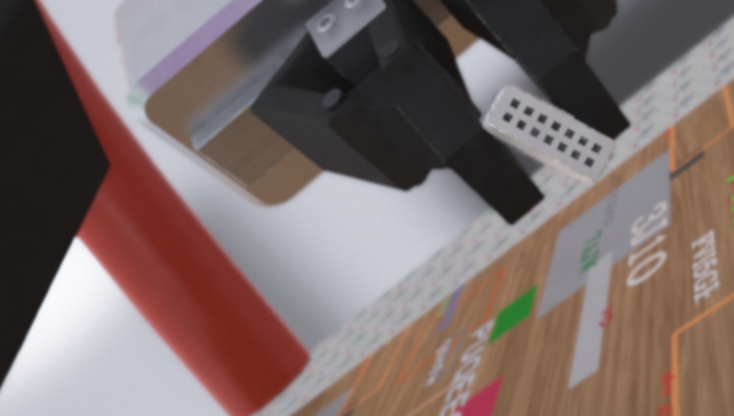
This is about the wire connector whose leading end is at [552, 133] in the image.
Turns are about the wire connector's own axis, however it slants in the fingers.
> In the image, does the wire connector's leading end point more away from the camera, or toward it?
toward
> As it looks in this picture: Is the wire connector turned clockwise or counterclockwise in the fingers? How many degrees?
21 deg counterclockwise
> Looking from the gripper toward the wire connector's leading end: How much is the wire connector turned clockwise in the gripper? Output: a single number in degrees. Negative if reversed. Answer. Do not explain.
21
